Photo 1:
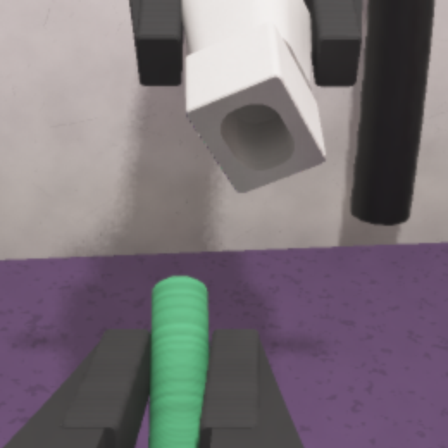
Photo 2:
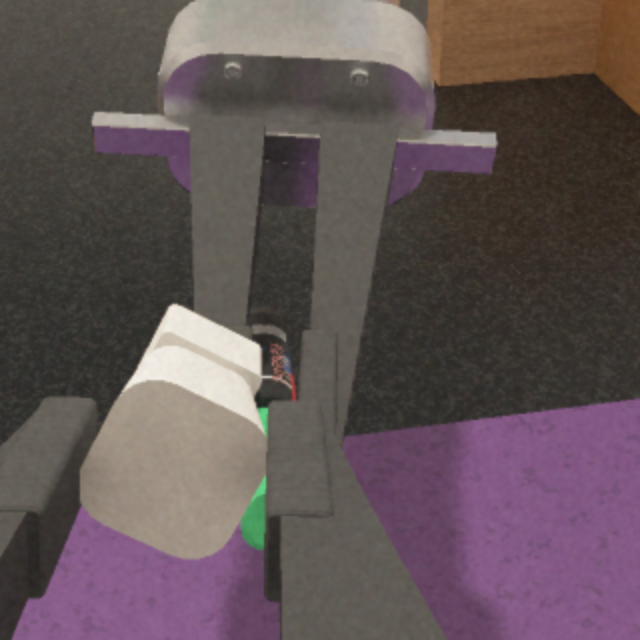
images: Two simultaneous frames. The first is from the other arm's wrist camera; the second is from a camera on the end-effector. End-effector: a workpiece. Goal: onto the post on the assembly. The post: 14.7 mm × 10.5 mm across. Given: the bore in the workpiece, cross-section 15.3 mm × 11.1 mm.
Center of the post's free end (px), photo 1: [180, 293]
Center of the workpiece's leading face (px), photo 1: [257, 138]
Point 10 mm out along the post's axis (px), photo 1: [180, 254]
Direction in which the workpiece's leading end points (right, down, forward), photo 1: [0.06, 0.69, -0.72]
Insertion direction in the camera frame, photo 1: [0.06, 0.72, -0.69]
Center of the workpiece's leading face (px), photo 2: [190, 377]
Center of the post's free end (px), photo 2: [268, 519]
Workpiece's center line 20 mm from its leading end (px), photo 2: [182, 419]
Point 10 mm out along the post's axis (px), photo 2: [269, 543]
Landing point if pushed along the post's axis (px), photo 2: [192, 362]
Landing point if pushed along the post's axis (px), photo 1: [261, 176]
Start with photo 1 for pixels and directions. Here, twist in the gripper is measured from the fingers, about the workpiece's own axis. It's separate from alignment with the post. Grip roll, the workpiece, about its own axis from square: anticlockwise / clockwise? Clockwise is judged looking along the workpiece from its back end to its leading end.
Clockwise
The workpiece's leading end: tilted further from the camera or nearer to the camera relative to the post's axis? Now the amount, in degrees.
Nearer, 2°
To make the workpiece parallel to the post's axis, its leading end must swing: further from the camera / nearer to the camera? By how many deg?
Further, 2°
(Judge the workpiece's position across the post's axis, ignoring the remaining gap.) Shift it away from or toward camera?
Away
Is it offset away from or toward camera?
Toward
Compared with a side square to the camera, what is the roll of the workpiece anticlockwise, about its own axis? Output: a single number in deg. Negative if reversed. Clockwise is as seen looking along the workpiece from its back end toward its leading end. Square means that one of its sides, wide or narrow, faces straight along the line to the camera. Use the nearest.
-21
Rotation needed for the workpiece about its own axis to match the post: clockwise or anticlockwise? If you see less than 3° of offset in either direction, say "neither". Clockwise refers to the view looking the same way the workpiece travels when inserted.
Anticlockwise
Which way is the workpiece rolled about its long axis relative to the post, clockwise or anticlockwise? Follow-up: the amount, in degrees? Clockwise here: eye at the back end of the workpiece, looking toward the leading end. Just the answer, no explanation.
Clockwise, 27°
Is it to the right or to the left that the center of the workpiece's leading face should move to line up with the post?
Left
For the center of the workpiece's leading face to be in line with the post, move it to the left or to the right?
Left
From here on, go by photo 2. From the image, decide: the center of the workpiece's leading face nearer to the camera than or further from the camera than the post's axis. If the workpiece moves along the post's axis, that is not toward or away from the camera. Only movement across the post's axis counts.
Nearer
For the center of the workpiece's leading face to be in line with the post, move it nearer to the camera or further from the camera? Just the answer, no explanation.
Further
